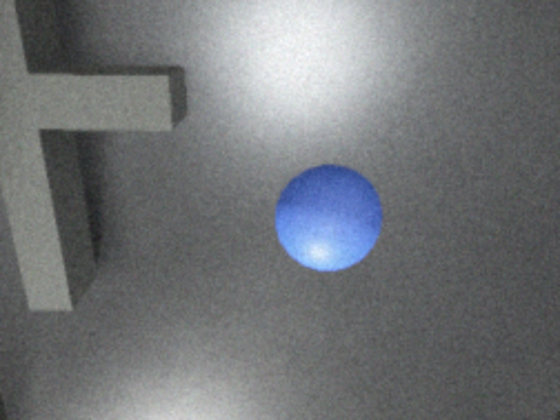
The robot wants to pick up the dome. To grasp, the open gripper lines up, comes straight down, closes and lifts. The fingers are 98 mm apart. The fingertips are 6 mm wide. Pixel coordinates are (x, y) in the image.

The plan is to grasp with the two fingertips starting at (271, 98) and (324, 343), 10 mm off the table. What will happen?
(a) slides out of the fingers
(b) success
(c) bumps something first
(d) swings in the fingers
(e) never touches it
a
